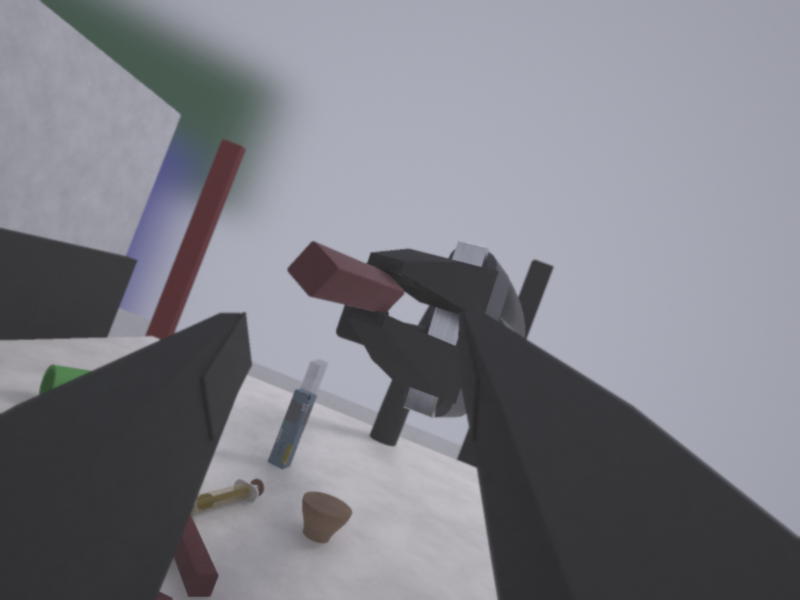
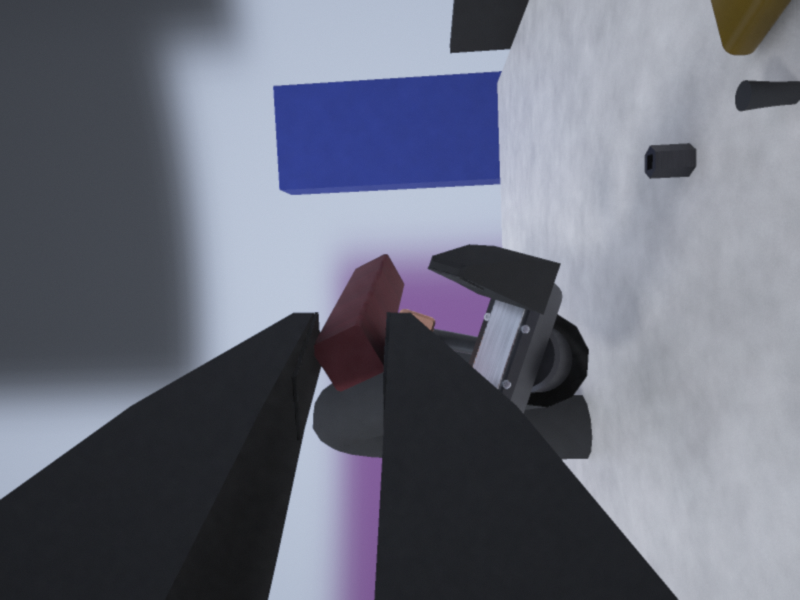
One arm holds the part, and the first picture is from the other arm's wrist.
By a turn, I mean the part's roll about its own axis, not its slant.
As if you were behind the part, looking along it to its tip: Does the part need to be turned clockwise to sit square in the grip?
yes

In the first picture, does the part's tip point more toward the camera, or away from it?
toward

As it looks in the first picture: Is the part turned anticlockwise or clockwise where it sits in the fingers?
clockwise
